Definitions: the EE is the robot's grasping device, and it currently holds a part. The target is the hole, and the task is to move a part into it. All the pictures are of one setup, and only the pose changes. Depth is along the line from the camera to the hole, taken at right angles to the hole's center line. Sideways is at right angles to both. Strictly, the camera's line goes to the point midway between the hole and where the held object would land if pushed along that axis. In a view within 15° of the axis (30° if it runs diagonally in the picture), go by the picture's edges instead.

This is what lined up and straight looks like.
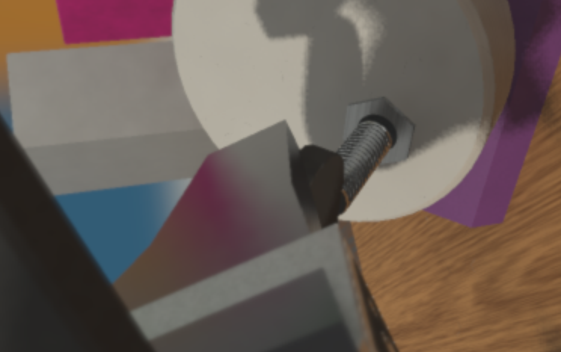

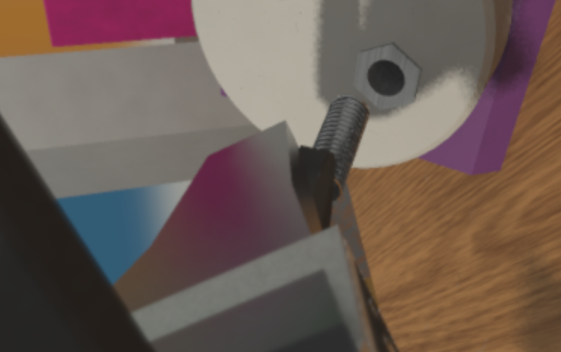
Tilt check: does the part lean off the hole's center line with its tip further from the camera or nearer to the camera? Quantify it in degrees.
Nearer, 5°
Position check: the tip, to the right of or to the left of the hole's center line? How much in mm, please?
Left, 1.9 mm
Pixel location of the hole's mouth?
(385, 78)
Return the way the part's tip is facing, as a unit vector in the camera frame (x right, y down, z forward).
[0.31, -0.70, 0.64]

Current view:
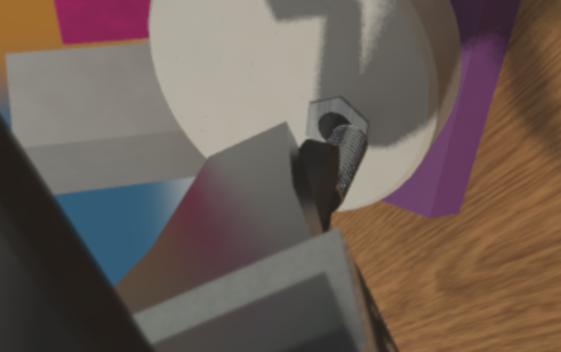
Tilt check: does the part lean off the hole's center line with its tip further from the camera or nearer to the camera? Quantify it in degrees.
Further, 9°
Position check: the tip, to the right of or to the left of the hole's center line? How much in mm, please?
Right, 4.7 mm
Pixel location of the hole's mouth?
(335, 129)
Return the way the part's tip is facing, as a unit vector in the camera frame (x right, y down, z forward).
[0.32, -0.50, 0.80]

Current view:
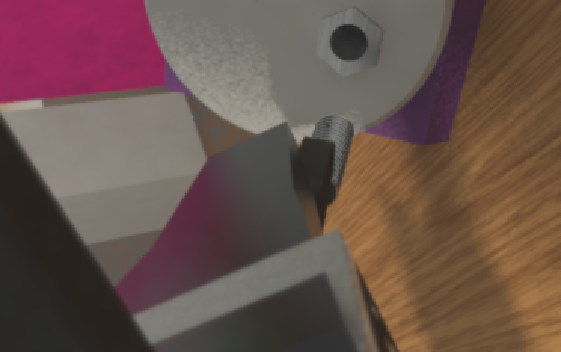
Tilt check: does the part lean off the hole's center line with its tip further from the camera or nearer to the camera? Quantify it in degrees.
Nearer, 3°
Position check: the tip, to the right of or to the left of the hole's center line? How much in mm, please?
Right, 7.5 mm
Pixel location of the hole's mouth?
(348, 43)
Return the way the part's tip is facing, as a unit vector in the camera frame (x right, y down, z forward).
[0.22, -0.56, 0.80]

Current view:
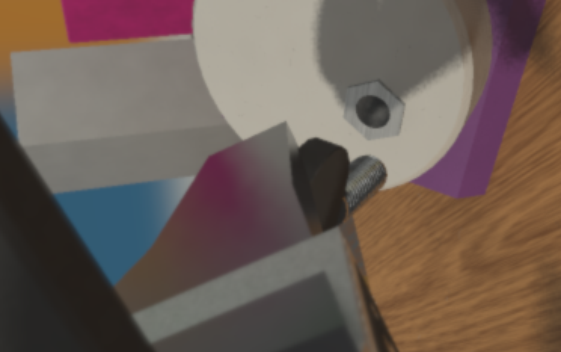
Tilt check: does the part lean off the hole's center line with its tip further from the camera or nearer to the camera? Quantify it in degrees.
Further, 14°
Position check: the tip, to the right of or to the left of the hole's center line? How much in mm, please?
Right, 9.0 mm
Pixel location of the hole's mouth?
(372, 111)
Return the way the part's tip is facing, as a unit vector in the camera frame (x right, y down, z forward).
[0.46, -0.30, 0.84]

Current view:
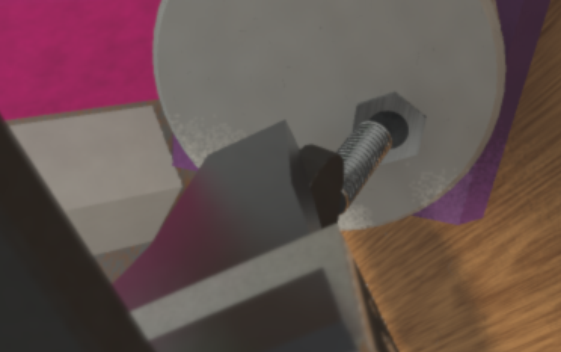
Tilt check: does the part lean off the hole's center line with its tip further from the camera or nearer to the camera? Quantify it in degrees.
Nearer, 8°
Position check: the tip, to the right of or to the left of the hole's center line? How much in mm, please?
Left, 2.9 mm
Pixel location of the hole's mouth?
(387, 130)
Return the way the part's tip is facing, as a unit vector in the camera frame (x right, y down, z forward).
[0.47, -0.54, 0.70]

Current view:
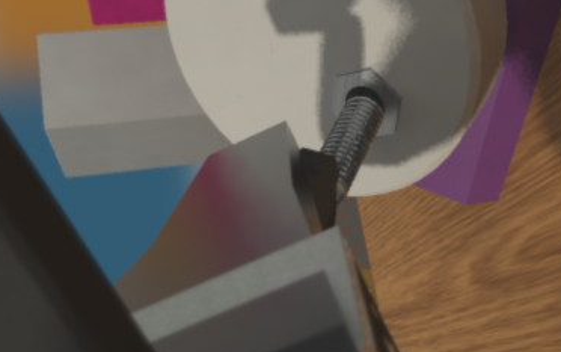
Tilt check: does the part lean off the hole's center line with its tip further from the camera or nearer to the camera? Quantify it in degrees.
Nearer, 5°
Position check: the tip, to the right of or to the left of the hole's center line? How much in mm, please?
Right, 1.0 mm
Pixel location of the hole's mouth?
(364, 105)
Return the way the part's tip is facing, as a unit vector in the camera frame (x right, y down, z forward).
[0.40, -0.69, 0.60]

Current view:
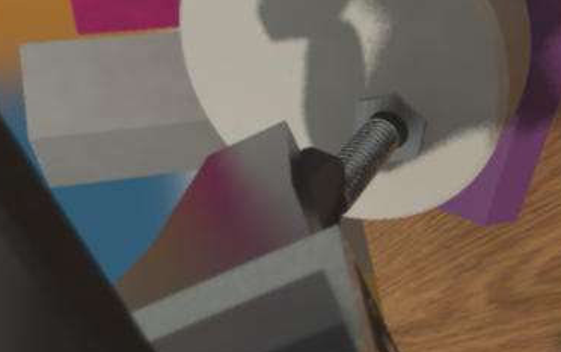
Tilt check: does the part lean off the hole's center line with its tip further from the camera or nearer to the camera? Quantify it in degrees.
Nearer, 3°
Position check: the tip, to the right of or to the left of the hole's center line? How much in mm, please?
Left, 0.5 mm
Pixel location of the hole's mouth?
(387, 130)
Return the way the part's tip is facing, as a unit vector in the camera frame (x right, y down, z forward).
[0.52, -0.56, 0.65]
